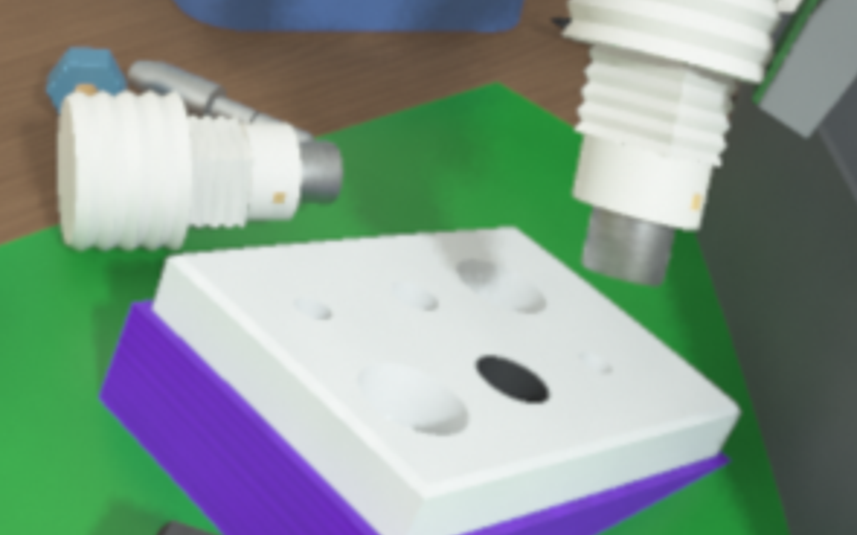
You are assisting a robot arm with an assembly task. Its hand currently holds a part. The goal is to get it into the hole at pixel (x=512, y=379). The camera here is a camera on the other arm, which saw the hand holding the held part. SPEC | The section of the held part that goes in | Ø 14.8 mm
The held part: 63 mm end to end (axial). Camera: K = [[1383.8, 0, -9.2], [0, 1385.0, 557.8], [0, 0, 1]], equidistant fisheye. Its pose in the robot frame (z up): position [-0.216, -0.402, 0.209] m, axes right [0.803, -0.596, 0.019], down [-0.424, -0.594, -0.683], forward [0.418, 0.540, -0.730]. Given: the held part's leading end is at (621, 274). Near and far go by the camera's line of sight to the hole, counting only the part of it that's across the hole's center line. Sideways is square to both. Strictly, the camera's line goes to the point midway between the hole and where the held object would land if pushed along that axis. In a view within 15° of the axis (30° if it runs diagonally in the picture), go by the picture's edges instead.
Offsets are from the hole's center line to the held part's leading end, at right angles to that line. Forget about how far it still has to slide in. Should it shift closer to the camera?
No
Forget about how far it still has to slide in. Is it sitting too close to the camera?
Yes
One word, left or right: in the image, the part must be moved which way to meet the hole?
left
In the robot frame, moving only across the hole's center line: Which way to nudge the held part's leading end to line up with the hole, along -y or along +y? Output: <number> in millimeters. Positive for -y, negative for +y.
-12.1
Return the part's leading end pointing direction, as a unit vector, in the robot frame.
[-0.31, -0.25, -0.92]
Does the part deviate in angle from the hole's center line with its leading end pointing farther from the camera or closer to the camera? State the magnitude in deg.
closer, 13 degrees
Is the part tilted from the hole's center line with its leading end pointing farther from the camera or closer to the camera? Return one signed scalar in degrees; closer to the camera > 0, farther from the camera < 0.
13
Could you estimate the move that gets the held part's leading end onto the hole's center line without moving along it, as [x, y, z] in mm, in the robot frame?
[4.4, 12.1, -0.6]
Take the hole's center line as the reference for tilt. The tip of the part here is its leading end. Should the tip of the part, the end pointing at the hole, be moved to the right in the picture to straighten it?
No
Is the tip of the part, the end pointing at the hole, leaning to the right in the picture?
Yes
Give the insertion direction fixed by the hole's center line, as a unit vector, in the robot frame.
[-0.19, 0.03, -0.98]
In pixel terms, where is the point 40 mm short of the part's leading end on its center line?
(668, 47)
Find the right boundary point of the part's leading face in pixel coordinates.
(660, 284)
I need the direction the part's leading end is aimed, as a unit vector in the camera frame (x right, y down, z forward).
[-0.12, 0.91, 0.41]
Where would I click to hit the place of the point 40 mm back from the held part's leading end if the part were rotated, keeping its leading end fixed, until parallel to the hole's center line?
(714, 68)
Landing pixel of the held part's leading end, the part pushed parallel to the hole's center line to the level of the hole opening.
(549, 421)
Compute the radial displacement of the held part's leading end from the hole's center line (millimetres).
12.9 mm
